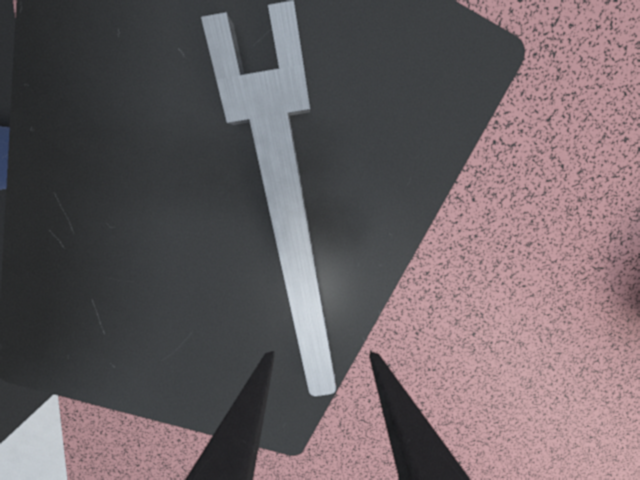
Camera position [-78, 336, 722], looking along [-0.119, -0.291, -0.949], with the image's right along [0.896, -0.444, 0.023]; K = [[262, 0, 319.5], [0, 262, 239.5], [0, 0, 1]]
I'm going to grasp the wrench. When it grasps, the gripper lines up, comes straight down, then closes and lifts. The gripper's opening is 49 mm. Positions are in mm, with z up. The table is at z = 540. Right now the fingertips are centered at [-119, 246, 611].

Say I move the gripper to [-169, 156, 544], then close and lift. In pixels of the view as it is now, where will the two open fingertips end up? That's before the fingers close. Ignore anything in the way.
[286, 394] and [341, 393]

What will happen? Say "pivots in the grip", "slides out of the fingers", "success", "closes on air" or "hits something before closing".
closes on air

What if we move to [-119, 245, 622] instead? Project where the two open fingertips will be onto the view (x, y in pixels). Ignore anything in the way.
[272, 371] and [374, 371]

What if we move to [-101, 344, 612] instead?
[189, 160] and [313, 163]

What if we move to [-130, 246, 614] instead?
[254, 366] and [349, 366]

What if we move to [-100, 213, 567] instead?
[330, 332] and [399, 332]

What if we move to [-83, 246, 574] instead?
[332, 290] and [409, 291]

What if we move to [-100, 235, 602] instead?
[316, 344] and [404, 344]

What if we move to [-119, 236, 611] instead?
[284, 368] and [376, 368]

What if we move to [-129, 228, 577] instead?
[282, 341] and [355, 341]
